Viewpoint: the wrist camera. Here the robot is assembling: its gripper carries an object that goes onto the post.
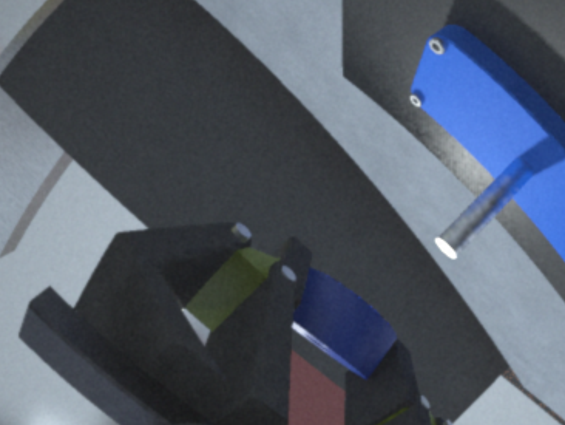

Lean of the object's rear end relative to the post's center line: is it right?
yes
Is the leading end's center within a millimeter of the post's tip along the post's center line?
no
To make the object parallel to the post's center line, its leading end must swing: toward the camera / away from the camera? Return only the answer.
toward
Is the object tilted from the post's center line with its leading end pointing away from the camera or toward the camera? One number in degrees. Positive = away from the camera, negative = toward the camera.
11
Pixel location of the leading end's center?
(346, 303)
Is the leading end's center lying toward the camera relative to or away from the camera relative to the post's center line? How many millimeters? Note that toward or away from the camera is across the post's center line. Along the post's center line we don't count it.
toward, 6.0 mm
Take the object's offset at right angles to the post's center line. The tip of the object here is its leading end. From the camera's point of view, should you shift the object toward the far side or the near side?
The far side
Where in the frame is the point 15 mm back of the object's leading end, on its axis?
(320, 338)
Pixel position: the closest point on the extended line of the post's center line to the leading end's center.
(369, 325)
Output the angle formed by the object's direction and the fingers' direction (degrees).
58 degrees
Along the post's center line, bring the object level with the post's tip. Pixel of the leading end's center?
(426, 223)
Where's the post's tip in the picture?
(445, 248)
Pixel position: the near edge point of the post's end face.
(448, 246)
